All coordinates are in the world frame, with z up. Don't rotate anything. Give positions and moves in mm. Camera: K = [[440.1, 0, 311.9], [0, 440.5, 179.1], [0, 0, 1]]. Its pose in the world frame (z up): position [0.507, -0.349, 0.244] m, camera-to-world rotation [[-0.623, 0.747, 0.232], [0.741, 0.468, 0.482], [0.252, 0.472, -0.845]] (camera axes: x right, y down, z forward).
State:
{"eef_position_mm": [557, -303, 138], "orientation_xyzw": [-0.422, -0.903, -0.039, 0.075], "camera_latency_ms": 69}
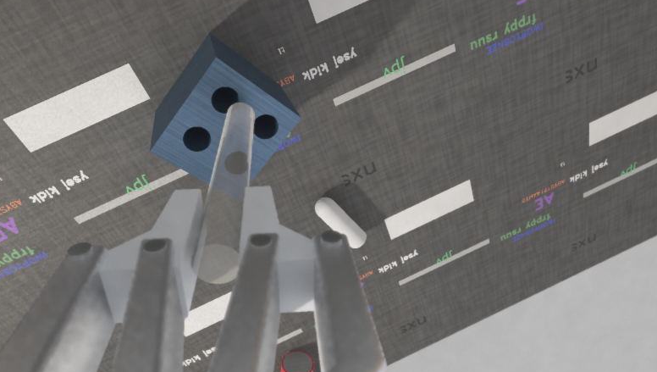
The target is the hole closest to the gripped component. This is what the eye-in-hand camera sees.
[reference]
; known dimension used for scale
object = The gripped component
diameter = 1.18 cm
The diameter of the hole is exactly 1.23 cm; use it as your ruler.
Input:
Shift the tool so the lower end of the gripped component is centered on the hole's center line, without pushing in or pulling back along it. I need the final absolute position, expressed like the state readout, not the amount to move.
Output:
[558, -310, 138]
